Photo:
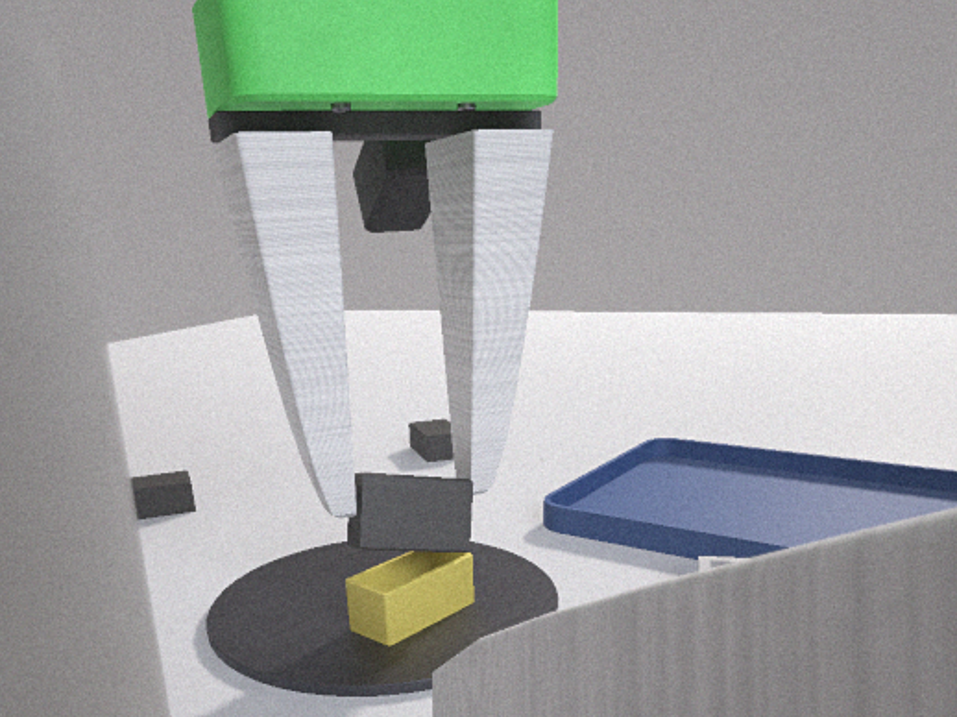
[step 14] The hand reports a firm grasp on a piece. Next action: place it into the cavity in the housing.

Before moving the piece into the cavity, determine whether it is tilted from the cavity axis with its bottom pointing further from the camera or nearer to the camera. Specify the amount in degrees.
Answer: 18.4 degrees nearer

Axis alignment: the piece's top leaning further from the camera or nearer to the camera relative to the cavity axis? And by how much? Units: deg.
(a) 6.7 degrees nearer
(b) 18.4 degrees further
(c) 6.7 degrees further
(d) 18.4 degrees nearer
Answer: b

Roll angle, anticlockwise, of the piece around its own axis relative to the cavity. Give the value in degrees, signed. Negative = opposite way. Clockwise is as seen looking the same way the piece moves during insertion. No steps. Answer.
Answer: -25.3

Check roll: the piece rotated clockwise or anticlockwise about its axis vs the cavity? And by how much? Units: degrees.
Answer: 25.3 degrees clockwise

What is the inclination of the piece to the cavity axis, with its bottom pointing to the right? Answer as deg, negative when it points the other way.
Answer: -6.3

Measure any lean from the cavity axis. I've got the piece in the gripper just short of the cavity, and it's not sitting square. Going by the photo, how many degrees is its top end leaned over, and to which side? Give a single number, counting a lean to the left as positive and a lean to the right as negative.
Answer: -6.3°

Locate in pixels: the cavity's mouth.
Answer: (410, 566)

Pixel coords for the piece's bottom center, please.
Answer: (408, 550)

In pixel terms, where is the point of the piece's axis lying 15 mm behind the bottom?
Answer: (410, 504)

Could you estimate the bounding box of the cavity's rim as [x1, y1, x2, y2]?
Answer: [350, 544, 467, 591]

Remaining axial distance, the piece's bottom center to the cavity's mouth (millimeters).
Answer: 5 mm

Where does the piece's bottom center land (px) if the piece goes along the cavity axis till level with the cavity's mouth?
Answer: (409, 565)

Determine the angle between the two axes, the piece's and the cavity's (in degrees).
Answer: 19.4
